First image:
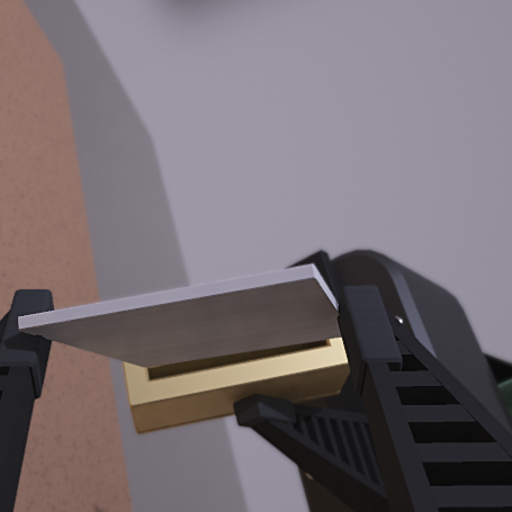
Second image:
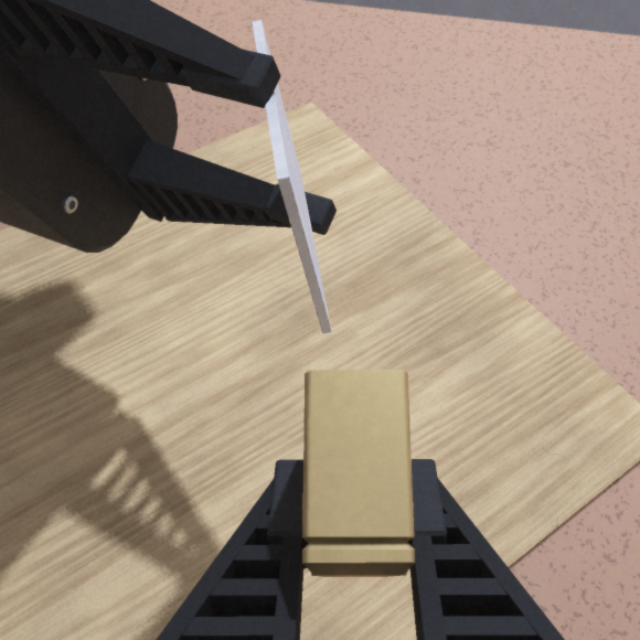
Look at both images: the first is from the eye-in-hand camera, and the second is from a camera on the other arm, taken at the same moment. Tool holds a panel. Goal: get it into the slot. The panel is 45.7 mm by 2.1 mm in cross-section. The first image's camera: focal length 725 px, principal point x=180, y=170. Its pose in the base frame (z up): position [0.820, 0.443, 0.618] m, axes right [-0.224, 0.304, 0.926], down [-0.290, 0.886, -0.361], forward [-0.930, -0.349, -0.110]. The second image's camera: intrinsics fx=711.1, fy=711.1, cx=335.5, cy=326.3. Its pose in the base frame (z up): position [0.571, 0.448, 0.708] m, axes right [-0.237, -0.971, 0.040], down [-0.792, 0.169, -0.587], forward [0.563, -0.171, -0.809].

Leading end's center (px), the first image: x=244, y=347
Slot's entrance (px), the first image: x=238, y=355
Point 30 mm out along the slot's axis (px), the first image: x=245, y=308
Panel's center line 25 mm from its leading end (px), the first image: x=213, y=329
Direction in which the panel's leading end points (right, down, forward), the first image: [0.30, 0.34, 0.89]
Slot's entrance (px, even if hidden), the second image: x=354, y=413
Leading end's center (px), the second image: x=308, y=265
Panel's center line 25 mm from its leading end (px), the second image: x=293, y=185
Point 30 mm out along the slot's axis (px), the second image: x=352, y=264
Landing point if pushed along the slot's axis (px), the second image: x=306, y=416
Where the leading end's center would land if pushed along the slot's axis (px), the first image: x=237, y=391

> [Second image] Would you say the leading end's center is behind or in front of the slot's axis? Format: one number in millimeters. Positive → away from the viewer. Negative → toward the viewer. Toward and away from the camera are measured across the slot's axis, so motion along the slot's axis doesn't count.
2.6

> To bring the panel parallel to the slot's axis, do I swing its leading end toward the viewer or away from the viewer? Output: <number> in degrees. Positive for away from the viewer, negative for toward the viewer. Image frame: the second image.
19.5

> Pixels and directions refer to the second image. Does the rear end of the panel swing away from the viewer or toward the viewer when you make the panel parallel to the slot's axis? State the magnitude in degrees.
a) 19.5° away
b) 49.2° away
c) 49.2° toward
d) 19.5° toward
d

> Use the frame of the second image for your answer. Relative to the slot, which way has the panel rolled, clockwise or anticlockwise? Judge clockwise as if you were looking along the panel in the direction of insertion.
Clockwise

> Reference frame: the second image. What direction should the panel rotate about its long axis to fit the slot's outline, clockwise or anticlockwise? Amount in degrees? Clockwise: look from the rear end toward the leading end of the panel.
6.9° anticlockwise

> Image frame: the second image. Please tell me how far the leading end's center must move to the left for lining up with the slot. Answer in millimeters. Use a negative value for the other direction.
-8.9

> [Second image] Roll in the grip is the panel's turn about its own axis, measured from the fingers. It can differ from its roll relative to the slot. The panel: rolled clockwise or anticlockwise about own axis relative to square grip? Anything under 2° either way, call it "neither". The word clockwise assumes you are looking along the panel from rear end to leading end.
Anticlockwise
